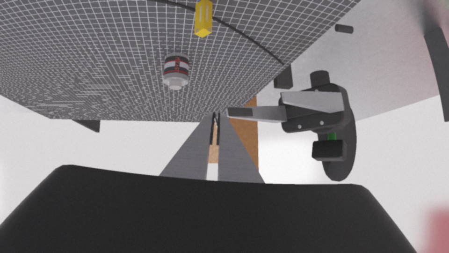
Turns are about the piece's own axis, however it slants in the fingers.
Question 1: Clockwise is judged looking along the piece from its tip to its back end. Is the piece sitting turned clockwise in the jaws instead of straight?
yes

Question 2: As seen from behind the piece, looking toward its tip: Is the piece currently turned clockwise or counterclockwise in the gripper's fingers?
counterclockwise

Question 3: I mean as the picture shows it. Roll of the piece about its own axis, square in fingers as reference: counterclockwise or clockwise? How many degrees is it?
counterclockwise, 18.5°

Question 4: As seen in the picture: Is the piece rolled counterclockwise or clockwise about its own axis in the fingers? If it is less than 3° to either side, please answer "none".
counterclockwise
